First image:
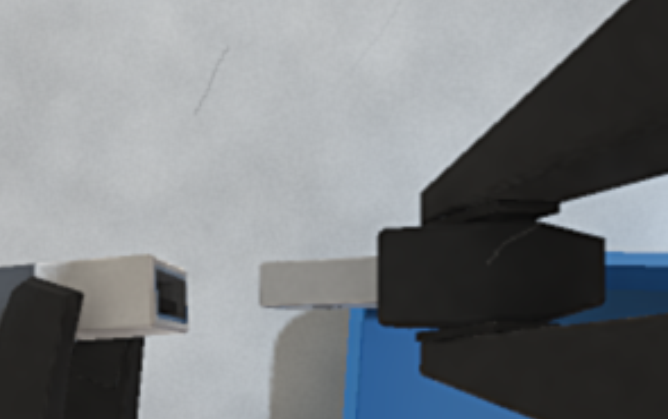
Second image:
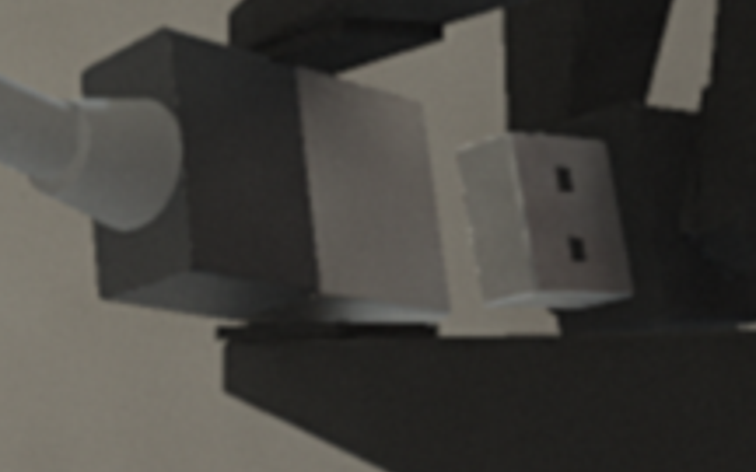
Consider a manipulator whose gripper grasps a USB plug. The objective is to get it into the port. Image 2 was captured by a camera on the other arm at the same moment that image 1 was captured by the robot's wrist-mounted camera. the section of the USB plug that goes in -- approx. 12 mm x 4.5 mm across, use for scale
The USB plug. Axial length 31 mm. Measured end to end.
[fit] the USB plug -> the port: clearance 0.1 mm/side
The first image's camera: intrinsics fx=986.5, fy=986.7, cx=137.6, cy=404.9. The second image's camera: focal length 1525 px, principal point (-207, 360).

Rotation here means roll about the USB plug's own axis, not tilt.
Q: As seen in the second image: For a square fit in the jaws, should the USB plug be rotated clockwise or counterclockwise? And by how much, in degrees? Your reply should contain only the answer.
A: 3° counterclockwise
